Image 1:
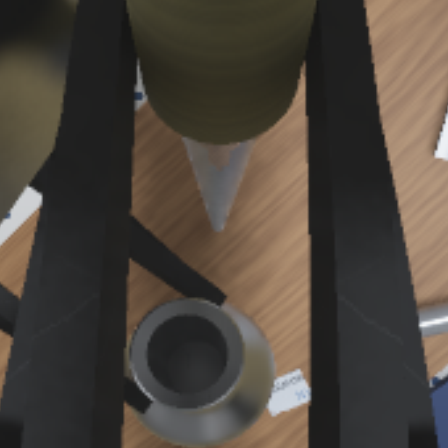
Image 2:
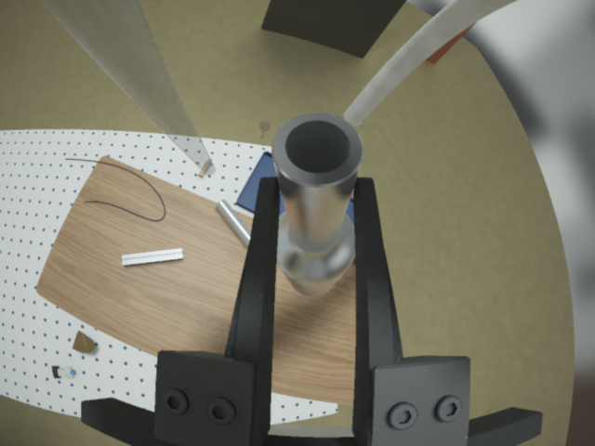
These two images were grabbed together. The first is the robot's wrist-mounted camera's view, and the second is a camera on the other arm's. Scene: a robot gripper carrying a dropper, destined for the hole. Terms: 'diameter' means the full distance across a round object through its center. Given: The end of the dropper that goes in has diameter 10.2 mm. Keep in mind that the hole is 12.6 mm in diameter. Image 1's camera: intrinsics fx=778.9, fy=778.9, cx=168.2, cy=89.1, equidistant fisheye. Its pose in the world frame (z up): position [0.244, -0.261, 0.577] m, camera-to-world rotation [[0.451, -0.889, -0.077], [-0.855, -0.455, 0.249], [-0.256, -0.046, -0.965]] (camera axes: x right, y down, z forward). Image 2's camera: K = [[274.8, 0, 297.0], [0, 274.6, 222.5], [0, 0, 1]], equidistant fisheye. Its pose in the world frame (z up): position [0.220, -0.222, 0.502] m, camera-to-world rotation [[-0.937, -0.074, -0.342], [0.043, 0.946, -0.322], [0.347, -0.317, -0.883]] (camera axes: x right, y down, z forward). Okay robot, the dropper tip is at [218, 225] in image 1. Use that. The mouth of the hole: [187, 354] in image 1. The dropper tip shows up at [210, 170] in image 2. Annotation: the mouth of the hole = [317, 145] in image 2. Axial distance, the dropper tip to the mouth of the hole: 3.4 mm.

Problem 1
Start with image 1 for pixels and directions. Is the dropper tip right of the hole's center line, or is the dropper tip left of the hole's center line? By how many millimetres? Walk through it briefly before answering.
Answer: Tip at [218, 225], hole at [187, 354]
Gap along the axis ≈ 3.4 mm
Pushed straight in, it lands at [218, 229]
Its miss has a component of 32.3 px right
Scale that way ≈ 6.37 px/mm
Offset = 32.3 / 6.37 = 5.1 mm
So: Right, 5.1 mm

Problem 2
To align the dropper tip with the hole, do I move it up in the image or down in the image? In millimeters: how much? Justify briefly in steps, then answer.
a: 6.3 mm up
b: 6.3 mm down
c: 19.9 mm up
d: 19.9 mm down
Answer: Tip at [218, 225], hole at [187, 354]
Gap along the axis ≈ 3.4 mm
Pushed straight in, it lands at [218, 229]
Its miss has a component of 124.0 px up in the image
Scale that way ≈ 6.24 px/mm
Offset = 124.0 / 6.24 = 19.9 mm
So: d

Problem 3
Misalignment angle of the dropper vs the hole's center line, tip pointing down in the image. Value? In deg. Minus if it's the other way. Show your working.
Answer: Tip at [218, 225]
50 mm back along its center line: [220, 91]
If it were straight, that would be at [218, 106]
The difference has a component of 15.1 px up in the image
At about 9.68 px/mm, that's 15.1 / 9.68 = 1.6 mm
Its rear end leans asin(1.6 / 50) = 2° that way, so its tip points down in the image
So: 2
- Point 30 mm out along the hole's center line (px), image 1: [177, 338]
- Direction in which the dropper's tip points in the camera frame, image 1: [0.06, 0.42, 0.91]
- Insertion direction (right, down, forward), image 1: [0.06, 0.39, 0.92]
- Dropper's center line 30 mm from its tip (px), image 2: [116, 35]
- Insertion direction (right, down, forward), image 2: [0.05, 0.32, 0.95]
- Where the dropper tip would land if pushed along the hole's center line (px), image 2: [216, 179]
